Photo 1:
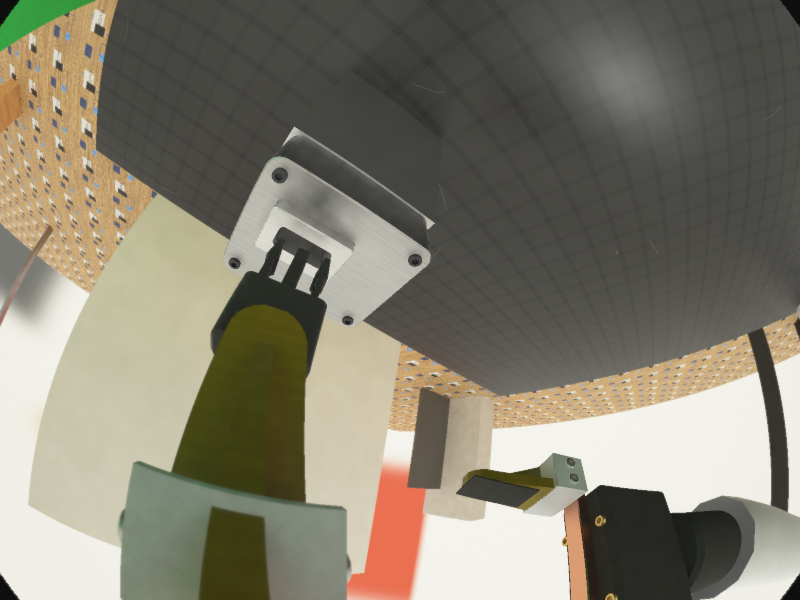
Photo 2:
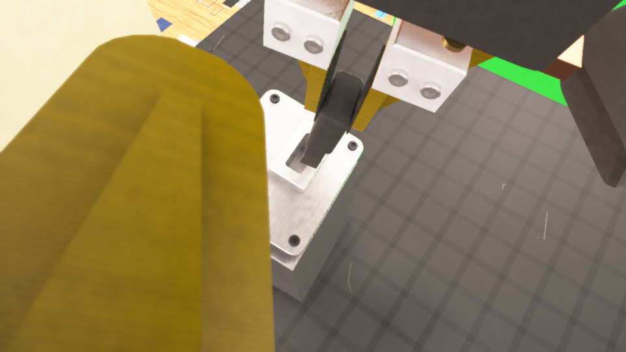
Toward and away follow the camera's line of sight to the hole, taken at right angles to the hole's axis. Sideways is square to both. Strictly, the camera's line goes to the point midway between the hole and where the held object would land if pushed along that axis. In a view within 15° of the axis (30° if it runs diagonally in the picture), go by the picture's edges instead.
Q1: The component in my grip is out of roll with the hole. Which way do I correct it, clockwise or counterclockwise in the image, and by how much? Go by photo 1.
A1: Clockwise, by 12°.
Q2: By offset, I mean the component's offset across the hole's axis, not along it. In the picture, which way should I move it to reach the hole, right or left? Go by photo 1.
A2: left
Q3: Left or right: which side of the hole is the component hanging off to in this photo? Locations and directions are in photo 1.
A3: right
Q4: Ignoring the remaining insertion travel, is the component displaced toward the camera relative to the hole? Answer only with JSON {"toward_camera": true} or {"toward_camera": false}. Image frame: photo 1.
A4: {"toward_camera": true}
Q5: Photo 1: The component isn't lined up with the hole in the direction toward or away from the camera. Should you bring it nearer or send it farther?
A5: Farther
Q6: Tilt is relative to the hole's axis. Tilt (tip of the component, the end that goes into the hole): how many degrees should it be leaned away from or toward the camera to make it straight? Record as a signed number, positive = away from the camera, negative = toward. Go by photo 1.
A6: -4°
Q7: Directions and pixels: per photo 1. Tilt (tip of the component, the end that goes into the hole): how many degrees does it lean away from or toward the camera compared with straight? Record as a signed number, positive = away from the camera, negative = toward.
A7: 4°
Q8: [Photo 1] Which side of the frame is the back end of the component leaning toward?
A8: Left
